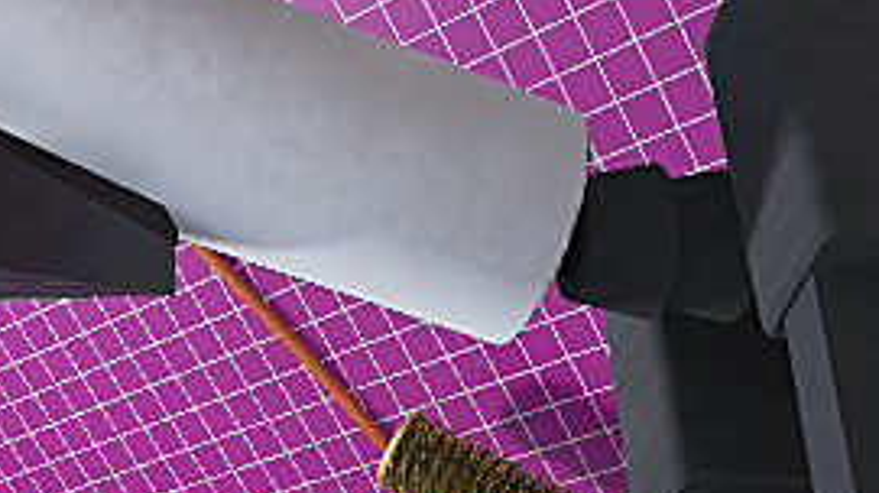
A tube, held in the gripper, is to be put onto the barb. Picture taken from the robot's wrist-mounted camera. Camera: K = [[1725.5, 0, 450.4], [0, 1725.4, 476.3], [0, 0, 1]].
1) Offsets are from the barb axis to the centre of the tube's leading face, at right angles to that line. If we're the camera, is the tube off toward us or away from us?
toward us

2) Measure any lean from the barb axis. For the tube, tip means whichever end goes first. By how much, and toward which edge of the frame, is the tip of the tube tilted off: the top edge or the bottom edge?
17° toward the bottom edge

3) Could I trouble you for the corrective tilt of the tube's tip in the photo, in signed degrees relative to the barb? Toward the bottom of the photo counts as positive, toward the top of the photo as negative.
-17°

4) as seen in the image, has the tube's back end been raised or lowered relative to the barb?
it's been raised.
